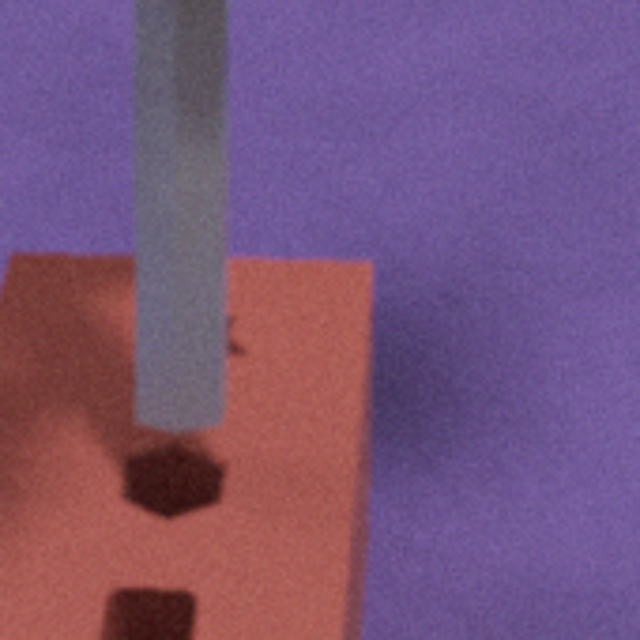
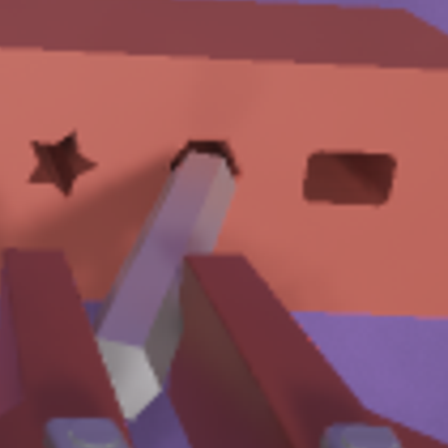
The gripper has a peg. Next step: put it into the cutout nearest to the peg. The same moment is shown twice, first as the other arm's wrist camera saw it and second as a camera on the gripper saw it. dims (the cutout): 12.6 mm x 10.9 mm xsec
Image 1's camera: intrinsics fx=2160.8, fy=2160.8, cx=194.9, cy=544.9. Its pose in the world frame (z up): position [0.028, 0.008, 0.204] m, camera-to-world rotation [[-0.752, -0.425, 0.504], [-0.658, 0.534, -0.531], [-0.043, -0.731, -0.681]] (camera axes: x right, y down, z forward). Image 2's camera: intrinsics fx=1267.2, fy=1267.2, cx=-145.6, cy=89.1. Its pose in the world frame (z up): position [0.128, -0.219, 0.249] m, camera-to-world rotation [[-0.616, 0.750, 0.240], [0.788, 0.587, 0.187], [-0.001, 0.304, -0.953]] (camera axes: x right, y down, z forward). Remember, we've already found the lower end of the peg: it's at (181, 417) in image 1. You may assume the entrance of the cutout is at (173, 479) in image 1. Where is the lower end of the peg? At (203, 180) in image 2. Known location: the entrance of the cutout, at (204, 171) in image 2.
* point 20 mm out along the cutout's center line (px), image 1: (164, 336)
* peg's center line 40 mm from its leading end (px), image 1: (182, 46)
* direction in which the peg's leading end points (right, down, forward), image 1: [0.00, 0.94, 0.35]
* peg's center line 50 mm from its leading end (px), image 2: (148, 303)
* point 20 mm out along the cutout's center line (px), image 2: (238, 217)
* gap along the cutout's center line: 7 mm
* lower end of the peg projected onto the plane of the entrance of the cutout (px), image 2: (192, 165)
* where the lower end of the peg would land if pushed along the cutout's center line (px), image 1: (184, 466)

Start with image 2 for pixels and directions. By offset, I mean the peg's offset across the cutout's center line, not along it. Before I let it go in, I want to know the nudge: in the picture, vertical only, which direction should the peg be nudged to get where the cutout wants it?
Down

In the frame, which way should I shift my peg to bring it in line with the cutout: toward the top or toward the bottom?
bottom

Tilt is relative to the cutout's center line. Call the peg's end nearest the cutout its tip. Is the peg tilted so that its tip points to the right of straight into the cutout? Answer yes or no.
yes

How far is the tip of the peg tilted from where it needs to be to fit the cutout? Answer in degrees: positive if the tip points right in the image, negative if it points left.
+23°

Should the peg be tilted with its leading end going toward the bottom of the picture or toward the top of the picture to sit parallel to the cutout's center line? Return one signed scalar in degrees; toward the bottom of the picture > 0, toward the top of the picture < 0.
-1

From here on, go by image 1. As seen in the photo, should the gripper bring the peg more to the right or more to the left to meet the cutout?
It should bring it more to the left.

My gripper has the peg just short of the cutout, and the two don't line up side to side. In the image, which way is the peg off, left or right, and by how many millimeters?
Right, 1 mm
